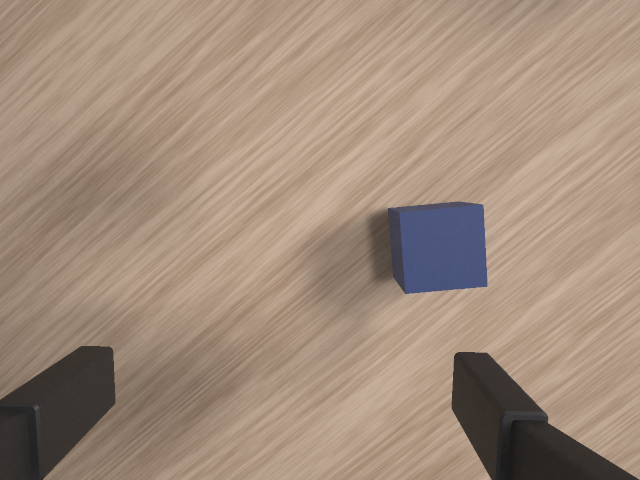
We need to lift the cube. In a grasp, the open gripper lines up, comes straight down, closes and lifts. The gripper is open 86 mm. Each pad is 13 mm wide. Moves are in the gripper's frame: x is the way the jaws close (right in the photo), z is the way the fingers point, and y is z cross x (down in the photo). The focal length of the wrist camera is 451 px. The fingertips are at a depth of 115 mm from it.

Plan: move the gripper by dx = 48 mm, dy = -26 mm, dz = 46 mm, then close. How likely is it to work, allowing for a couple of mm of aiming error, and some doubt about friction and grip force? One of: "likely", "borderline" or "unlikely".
borderline

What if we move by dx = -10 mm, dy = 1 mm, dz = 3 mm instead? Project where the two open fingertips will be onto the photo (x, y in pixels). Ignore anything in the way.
(83, 375) and (411, 381)
